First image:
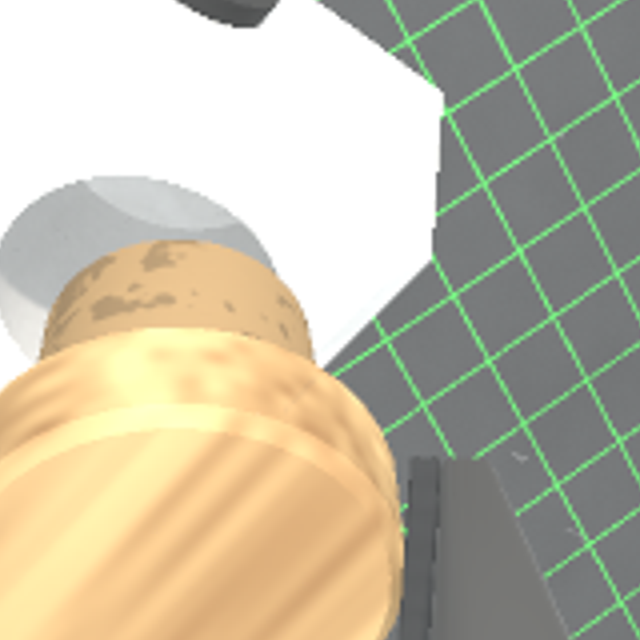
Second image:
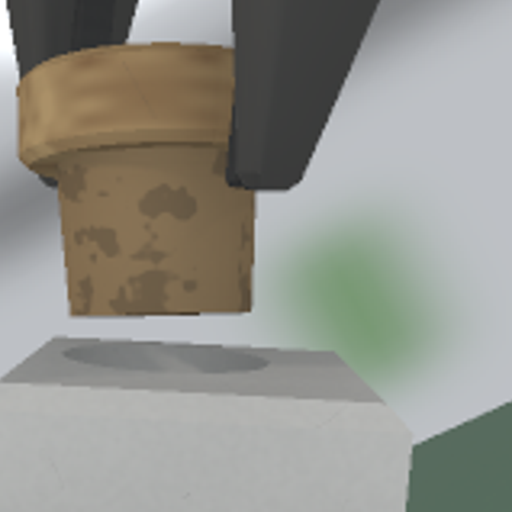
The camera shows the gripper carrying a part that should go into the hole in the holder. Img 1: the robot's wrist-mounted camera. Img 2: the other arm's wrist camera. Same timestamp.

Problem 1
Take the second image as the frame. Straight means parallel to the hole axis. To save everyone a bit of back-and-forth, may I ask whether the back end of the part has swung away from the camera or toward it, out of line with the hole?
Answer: Away
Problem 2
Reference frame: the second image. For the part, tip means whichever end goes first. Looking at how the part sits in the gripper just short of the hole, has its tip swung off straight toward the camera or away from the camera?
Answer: Its tip has swung 6° toward the camera.
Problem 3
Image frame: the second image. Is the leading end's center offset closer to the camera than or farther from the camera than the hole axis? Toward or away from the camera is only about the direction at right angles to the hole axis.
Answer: farther
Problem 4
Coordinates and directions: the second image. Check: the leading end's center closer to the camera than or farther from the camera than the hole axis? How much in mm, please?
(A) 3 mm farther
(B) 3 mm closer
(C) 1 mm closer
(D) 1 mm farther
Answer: A
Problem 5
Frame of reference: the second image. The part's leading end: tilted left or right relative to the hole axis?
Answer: right
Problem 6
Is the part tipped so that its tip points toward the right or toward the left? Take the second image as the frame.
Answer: Its tip points toward the right.
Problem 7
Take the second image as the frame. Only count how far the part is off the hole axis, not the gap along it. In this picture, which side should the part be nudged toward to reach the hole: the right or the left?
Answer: It should be nudged toward the right.
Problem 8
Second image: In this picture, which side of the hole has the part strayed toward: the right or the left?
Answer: It has strayed toward the left.
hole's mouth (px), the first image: (138, 297)
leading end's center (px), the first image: (178, 348)
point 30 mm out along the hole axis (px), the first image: (62, 595)
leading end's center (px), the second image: (160, 314)
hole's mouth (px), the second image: (166, 357)
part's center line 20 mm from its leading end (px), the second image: (154, 119)
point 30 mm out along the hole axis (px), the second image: (180, 50)
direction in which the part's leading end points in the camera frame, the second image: [0.03, 1.00, 0.07]
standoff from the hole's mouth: 4 mm
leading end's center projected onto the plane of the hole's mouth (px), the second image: (159, 352)
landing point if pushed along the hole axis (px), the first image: (185, 316)
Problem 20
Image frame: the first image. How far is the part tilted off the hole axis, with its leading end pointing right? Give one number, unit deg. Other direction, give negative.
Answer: -7
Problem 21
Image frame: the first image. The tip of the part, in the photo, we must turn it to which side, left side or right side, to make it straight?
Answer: right
